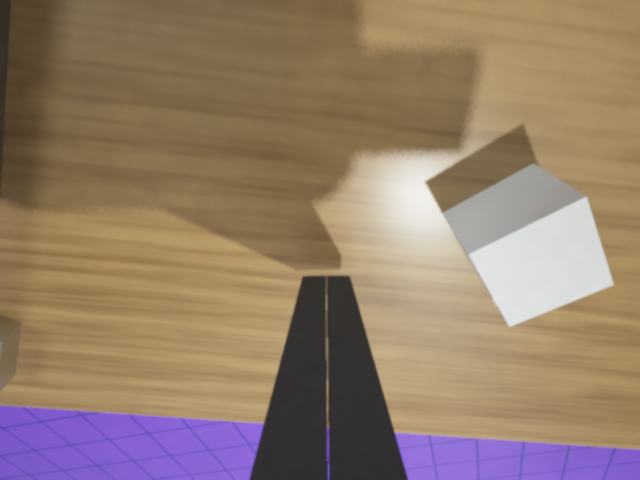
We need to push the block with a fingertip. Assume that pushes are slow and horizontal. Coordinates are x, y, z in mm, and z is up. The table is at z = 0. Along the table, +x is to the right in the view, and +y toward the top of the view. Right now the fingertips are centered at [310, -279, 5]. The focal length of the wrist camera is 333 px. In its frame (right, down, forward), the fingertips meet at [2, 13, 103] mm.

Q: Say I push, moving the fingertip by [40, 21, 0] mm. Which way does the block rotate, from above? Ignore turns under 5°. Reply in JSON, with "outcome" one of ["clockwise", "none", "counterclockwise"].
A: {"outcome": "clockwise"}
